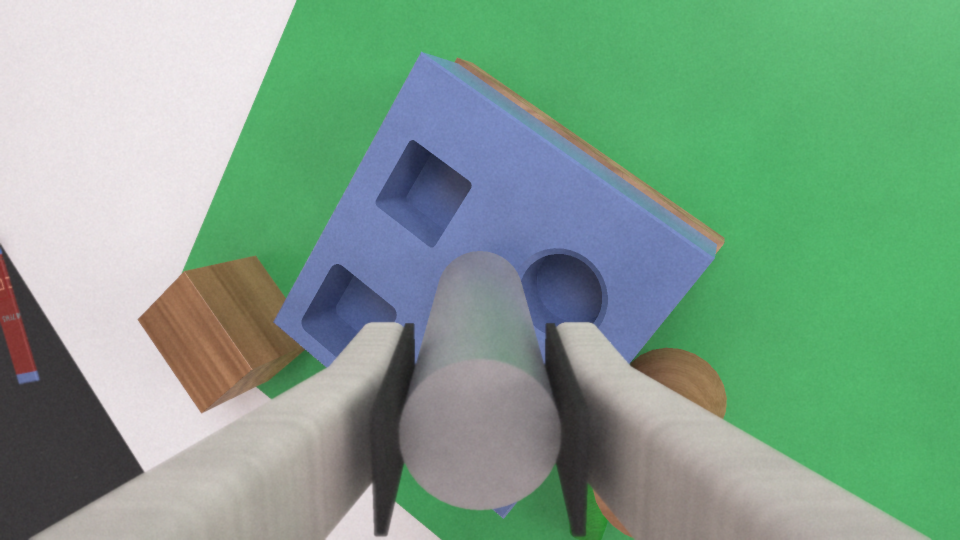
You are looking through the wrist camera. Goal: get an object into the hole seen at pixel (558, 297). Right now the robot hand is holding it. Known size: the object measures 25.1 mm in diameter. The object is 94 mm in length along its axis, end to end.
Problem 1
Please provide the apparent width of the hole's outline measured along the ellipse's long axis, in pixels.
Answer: 86 px

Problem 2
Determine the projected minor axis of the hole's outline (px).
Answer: 81 px

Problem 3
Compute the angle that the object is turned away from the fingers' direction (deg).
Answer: 0.0°

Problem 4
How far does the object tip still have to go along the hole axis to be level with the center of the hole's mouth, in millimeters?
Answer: 11.7 mm

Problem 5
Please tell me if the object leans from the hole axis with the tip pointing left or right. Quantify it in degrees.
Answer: left, 20.6°

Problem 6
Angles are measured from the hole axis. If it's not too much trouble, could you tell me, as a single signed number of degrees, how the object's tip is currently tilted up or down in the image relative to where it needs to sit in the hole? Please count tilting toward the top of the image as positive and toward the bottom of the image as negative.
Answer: +1.5°

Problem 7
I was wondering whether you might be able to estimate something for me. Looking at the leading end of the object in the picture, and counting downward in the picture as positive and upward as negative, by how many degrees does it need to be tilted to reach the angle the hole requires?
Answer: +1.5°

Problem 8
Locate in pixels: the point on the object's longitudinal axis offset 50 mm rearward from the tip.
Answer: (479, 346)

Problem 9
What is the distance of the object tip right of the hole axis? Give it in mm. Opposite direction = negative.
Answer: -20.6

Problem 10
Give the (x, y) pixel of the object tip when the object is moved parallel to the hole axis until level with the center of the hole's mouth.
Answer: (493, 285)

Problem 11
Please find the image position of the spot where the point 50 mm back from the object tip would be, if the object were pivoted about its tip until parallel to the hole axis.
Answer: (401, 336)

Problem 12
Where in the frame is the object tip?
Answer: (479, 293)

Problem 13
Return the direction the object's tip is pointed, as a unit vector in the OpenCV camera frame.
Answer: [0.00, -0.20, 0.98]

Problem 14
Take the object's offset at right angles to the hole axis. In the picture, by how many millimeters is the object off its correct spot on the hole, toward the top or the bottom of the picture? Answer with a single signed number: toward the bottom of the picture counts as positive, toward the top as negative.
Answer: -2.1 mm
